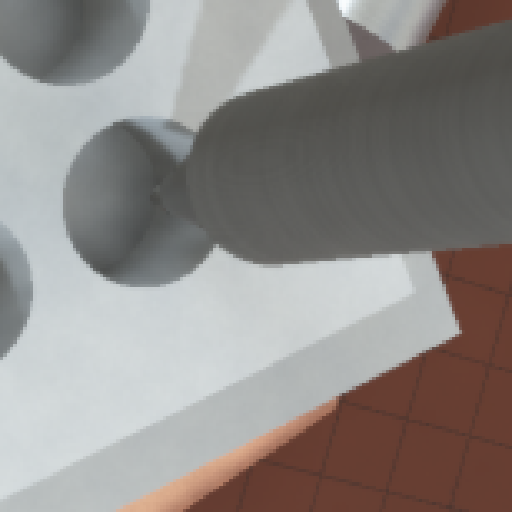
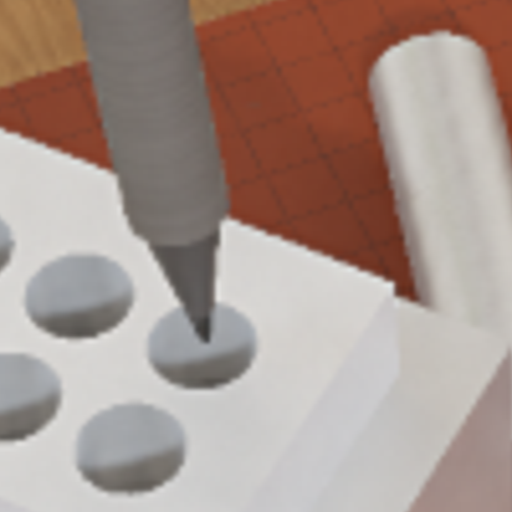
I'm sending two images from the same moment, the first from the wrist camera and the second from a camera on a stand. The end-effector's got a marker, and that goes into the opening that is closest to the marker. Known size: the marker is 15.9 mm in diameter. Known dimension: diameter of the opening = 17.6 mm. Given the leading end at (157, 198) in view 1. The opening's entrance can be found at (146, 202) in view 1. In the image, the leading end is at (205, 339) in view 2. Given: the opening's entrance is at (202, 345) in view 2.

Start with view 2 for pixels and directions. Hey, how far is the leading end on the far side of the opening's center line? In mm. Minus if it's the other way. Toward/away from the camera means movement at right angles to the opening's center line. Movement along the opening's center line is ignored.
0.9
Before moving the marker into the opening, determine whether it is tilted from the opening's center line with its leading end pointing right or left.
Right
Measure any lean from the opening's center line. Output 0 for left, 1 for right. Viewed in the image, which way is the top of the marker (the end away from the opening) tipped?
0
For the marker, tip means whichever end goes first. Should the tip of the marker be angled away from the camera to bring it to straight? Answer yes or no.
yes
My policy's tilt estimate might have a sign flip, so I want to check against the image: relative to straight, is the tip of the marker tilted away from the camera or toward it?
The tip is tilted toward the camera.
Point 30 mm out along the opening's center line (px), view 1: (262, 216)
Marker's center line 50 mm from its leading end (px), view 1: (368, 159)
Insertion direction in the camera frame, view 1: [-0.48, -0.03, 0.87]
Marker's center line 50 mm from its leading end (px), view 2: (155, 109)
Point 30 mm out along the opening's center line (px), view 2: (186, 223)
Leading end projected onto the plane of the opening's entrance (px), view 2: (206, 340)
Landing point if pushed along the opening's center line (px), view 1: (156, 198)
